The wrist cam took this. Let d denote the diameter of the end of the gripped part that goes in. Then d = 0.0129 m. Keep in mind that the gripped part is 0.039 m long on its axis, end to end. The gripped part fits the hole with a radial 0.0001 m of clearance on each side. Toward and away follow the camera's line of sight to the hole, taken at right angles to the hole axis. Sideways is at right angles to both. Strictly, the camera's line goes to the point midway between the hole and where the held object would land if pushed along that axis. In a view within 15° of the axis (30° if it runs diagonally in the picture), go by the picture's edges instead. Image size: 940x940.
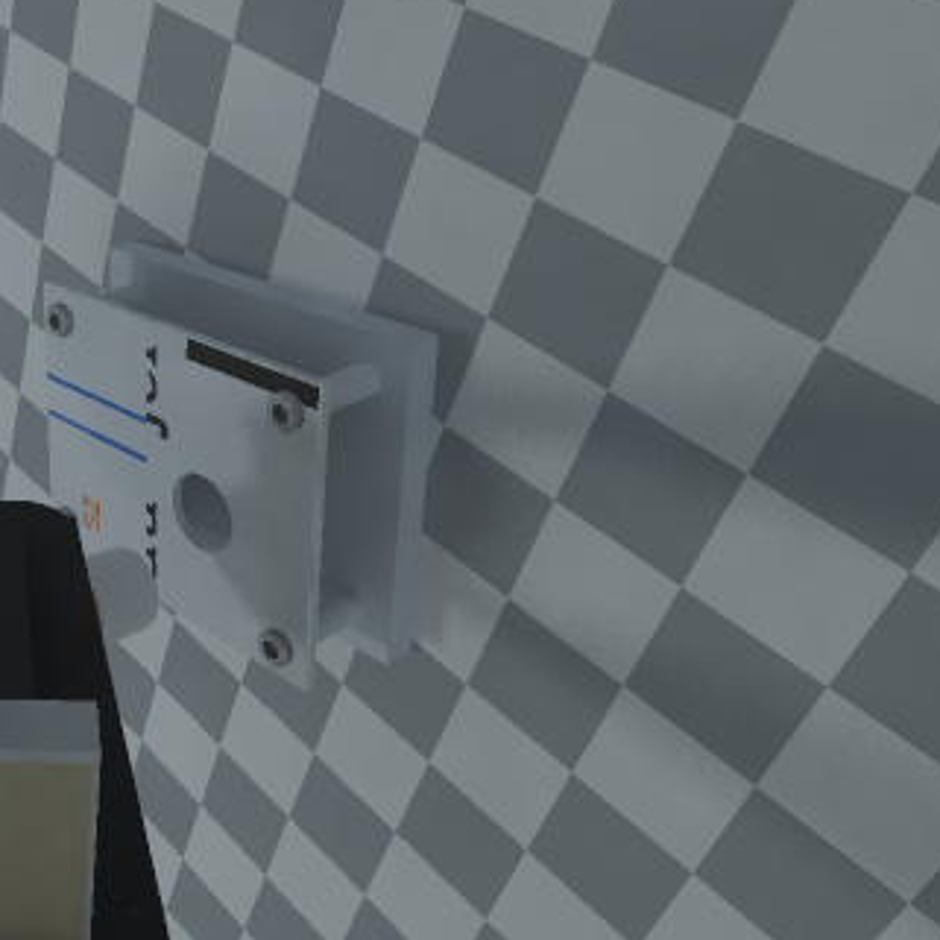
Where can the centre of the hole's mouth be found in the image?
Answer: (201, 513)
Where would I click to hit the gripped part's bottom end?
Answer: (130, 587)
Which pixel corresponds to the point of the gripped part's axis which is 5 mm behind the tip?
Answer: (105, 596)
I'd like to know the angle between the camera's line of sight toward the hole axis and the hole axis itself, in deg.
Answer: 52 degrees
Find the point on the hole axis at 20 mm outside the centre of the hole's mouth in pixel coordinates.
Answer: (103, 557)
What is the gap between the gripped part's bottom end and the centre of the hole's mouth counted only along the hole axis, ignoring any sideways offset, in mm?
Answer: 17 mm
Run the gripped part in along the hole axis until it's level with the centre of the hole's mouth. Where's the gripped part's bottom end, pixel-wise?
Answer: (212, 548)
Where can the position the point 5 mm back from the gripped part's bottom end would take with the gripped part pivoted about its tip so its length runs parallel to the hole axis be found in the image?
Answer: (105, 599)
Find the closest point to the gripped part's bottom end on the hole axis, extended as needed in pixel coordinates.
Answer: (119, 550)
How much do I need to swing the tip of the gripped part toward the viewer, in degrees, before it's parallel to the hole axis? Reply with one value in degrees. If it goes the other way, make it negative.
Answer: 2
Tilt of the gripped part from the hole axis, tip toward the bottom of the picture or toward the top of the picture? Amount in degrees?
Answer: Down, 4 degrees
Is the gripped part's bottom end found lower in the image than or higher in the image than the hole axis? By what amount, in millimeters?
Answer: Lower, 6 mm
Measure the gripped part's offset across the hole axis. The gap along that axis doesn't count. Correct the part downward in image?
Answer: No
